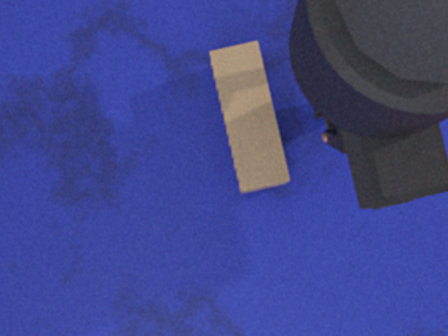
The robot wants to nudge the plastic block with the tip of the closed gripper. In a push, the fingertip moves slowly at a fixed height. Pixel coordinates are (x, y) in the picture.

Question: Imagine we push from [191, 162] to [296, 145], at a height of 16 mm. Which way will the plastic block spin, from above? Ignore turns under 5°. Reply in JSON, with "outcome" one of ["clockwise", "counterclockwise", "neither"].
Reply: {"outcome": "counterclockwise"}
